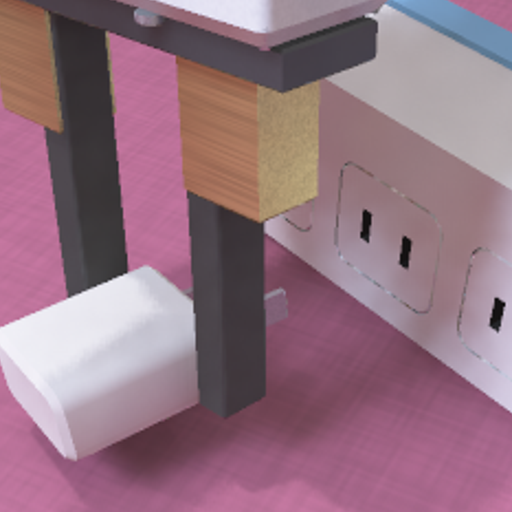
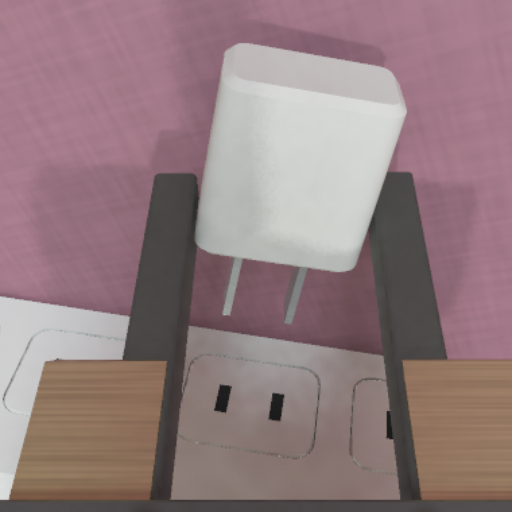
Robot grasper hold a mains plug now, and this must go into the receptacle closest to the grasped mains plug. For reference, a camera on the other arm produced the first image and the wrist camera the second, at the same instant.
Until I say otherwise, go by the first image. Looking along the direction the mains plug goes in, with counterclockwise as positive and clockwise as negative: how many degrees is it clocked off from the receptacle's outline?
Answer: 7°
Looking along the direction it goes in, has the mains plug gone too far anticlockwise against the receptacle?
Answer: Yes
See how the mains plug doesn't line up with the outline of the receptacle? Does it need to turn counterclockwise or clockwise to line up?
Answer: clockwise
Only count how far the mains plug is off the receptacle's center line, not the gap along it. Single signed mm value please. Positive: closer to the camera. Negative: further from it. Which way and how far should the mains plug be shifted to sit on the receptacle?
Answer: -1.5
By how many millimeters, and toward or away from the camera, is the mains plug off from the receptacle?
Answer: 1.5 mm toward the camera.
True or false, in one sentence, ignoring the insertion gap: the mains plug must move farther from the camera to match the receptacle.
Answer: True, it must move farther from the camera.
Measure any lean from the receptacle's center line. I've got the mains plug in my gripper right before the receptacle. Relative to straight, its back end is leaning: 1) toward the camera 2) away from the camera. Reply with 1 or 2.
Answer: 2
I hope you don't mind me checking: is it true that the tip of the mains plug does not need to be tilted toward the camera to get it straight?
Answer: Yes
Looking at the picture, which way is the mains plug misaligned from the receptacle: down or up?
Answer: Up
